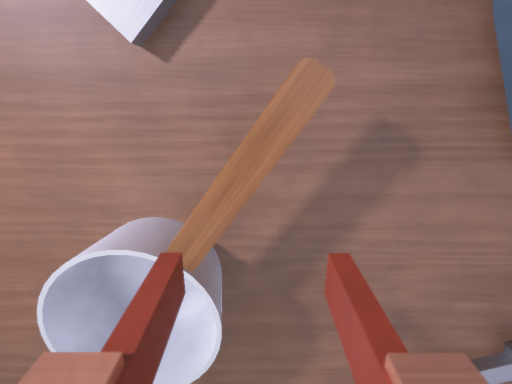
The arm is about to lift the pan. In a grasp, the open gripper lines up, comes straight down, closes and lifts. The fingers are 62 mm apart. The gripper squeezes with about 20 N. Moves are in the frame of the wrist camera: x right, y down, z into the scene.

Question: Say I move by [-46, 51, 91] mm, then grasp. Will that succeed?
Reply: Yes

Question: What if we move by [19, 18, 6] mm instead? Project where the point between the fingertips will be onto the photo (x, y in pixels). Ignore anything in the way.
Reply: [295, 305]

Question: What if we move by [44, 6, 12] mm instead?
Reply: [345, 275]

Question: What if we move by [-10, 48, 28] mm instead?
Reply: [237, 344]

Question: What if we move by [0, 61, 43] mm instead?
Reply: [255, 352]

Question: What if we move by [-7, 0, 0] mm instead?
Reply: [238, 270]

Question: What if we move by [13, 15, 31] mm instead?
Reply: [278, 282]

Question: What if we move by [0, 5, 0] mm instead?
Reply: [255, 282]
